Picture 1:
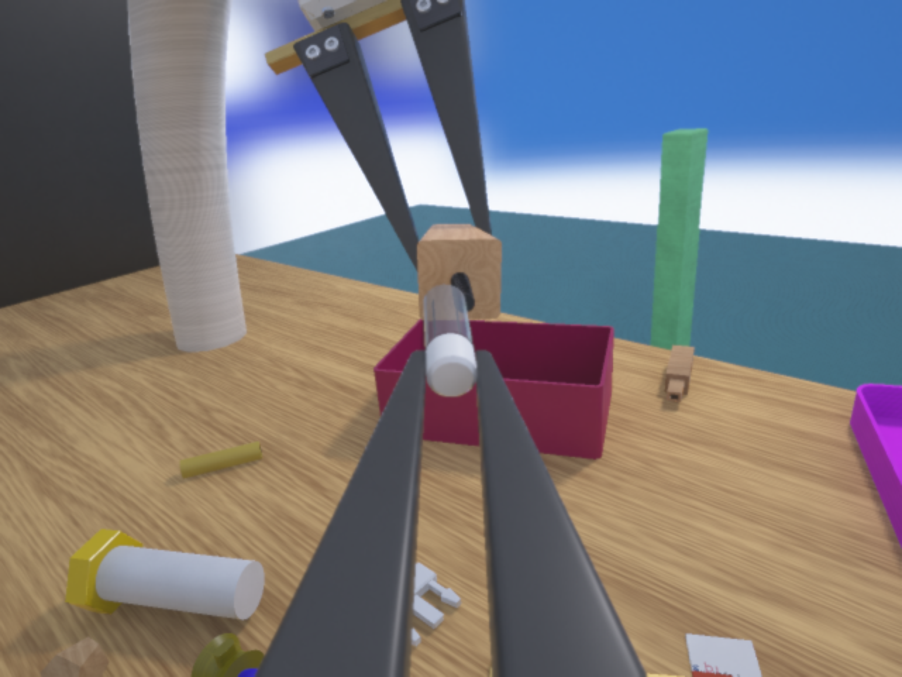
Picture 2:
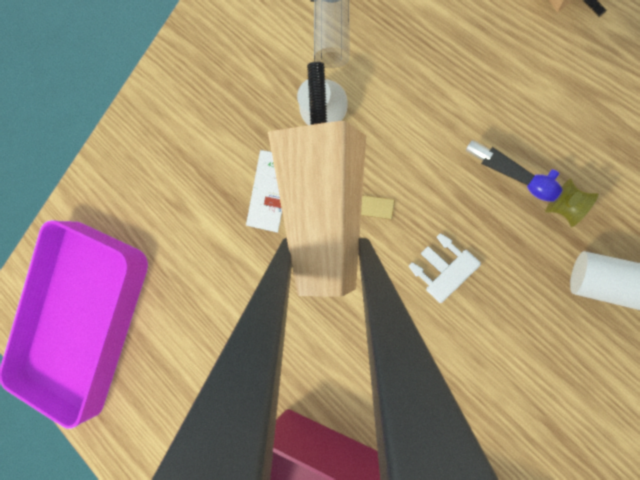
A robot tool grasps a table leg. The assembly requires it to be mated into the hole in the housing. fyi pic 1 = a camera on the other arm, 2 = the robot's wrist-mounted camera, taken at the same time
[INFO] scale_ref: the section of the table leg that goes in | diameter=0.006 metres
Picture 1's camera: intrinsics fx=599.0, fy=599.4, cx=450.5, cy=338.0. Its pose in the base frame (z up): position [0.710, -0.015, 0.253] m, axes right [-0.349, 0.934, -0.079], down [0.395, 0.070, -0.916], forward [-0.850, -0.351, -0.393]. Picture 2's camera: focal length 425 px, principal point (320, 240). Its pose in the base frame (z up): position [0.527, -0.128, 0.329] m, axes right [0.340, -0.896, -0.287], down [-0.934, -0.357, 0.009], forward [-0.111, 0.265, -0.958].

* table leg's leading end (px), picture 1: (464, 303)
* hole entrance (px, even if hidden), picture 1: (444, 303)
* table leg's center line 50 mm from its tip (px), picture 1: (454, 259)
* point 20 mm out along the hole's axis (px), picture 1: (440, 270)
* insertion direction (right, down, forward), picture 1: [0.06, 0.54, -0.84]
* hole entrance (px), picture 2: (331, 58)
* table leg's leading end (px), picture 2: (315, 64)
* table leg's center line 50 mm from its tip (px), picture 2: (323, 218)
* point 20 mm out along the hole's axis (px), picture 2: (331, 116)
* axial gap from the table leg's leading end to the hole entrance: 0.6 mm
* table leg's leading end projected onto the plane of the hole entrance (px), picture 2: (315, 62)
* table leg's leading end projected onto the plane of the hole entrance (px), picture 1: (464, 304)

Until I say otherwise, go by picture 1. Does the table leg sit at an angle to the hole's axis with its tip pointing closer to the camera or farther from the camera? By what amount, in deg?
closer, 11 deg

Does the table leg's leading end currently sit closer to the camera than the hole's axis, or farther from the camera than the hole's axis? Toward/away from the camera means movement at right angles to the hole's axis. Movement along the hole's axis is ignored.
farther

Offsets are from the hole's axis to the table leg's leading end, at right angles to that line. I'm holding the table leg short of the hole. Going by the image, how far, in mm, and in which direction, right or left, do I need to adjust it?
5.6 mm, left

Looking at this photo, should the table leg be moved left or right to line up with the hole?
It should be moved left.
